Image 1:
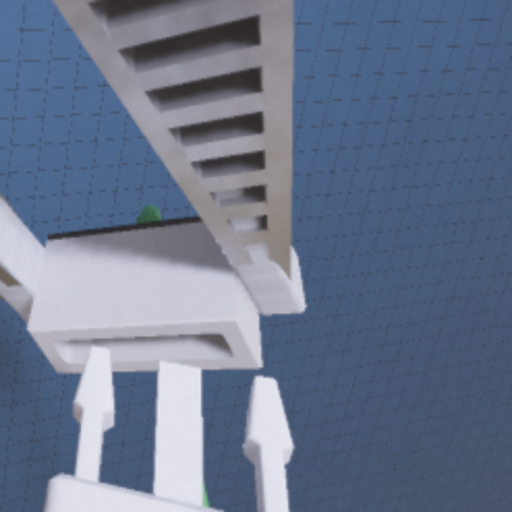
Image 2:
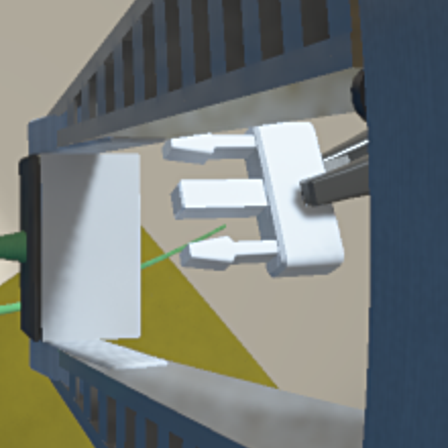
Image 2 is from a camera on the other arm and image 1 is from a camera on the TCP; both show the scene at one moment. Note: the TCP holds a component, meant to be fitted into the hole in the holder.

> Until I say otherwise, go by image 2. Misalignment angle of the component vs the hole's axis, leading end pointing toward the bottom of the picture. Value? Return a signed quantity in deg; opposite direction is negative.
1

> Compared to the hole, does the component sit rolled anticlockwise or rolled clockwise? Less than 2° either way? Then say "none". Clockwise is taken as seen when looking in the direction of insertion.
Clockwise

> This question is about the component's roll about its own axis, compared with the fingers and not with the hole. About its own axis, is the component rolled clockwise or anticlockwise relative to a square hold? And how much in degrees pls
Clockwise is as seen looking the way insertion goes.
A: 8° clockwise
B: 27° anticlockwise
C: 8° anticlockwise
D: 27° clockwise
D

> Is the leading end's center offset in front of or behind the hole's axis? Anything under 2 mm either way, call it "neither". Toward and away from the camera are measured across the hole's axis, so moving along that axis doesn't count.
In front

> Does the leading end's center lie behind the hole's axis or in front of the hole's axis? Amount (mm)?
In front, 6 mm

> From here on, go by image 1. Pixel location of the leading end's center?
[178, 373]

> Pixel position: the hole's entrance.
[138, 349]

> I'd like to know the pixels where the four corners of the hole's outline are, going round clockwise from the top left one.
[50, 341], [222, 332], [235, 358], [65, 363]

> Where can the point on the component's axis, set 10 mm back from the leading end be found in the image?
[177, 436]

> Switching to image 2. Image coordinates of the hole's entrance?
[131, 244]

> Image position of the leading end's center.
[176, 200]

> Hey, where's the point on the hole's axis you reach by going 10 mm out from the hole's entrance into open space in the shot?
[174, 243]

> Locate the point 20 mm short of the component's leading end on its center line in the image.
[258, 198]

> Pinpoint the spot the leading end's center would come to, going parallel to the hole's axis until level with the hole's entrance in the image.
[138, 200]

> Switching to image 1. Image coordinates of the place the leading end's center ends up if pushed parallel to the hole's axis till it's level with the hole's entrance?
[180, 326]

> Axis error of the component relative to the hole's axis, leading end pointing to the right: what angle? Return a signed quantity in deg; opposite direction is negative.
-1
